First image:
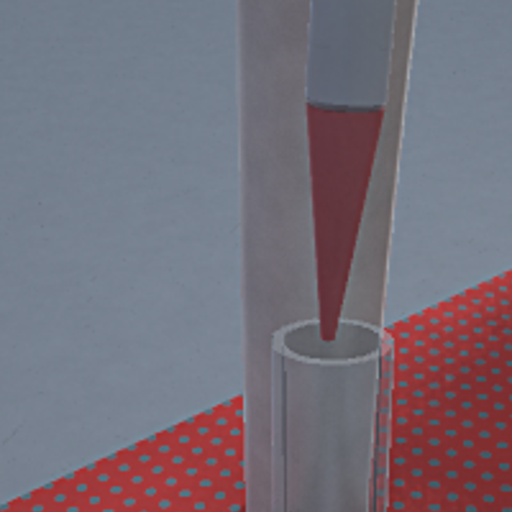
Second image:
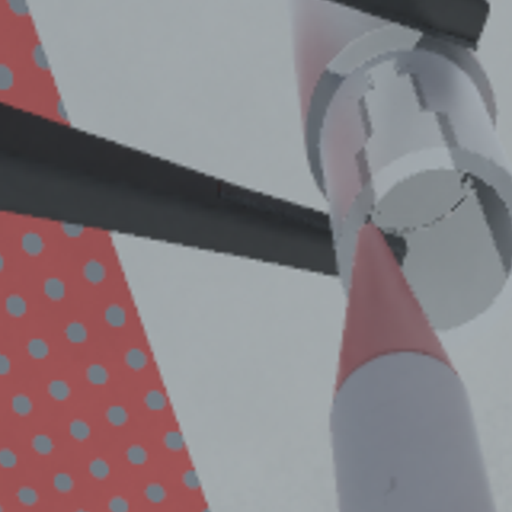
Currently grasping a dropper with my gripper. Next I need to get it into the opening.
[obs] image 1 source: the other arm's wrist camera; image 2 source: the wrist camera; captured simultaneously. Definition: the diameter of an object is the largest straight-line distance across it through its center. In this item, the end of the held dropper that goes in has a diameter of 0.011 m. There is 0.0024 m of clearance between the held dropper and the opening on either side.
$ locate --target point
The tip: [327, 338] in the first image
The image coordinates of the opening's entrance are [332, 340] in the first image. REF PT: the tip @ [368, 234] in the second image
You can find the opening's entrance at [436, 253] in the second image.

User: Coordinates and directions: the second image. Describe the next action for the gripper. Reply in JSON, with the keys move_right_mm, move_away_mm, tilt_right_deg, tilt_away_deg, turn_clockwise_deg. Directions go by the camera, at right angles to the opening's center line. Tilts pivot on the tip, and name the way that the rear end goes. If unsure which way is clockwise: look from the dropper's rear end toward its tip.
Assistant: {"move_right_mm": 5.9, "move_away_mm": 5.0, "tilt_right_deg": 1, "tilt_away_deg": -3, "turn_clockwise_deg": 0}
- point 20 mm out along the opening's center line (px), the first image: [334, 216]
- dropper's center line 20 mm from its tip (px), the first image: [337, 207]
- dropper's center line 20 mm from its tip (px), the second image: [385, 331]
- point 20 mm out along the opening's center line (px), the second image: [460, 335]
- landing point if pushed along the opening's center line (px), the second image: [366, 222]
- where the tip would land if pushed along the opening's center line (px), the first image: [327, 359]

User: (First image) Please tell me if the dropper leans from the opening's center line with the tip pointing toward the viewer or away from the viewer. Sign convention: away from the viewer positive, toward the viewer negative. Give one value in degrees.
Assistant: -1

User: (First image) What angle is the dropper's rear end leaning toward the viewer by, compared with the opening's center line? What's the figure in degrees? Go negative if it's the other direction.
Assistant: -1
